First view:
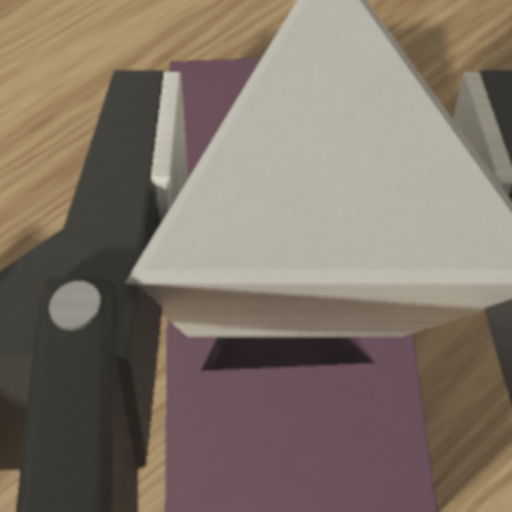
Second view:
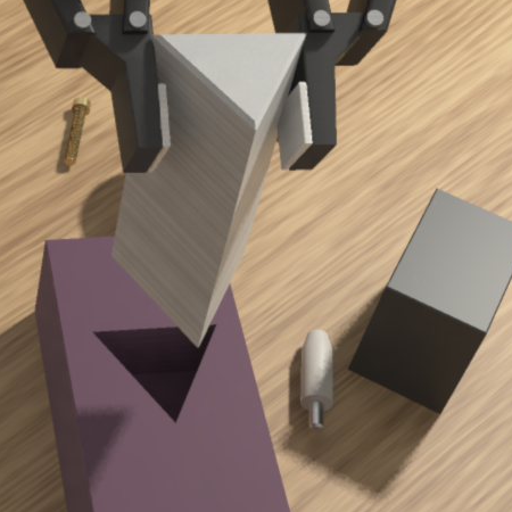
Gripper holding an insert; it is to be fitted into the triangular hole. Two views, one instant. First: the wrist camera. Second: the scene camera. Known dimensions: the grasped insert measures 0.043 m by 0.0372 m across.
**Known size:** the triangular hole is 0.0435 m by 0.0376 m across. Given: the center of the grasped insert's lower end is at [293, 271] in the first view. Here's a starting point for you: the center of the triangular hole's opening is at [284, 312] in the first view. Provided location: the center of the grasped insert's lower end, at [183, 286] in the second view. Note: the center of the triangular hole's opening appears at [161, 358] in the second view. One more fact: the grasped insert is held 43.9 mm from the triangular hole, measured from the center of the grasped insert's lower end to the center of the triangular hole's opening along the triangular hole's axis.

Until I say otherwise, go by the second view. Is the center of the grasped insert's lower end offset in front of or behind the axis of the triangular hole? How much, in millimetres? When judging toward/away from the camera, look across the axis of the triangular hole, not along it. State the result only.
in front, 1.8 mm
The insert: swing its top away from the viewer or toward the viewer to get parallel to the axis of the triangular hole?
toward
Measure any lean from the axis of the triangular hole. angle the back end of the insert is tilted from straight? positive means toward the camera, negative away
-3.1°
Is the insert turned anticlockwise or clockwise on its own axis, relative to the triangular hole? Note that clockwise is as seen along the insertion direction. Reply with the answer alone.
clockwise
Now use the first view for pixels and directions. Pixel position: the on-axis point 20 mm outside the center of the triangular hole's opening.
[288, 300]
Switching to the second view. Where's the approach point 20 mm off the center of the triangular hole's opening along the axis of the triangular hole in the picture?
[170, 325]
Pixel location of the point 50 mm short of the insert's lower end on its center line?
[210, 176]
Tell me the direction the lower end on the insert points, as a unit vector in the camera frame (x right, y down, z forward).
[-0.05, 0.66, 0.75]
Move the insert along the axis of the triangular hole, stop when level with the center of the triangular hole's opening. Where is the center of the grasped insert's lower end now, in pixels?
[162, 363]
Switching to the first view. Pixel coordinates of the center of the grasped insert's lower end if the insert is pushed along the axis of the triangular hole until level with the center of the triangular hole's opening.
[284, 304]
